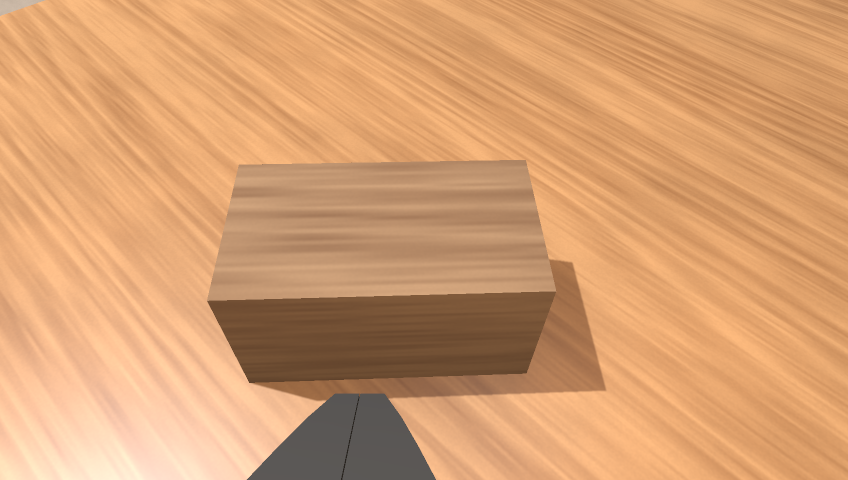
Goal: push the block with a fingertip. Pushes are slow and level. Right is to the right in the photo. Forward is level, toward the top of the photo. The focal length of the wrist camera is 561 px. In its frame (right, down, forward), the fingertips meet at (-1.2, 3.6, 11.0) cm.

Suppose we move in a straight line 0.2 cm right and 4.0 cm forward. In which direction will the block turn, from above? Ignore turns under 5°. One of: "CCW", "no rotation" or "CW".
no rotation

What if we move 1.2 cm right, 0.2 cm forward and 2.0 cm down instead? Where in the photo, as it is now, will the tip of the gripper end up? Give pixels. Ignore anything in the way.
(420, 449)
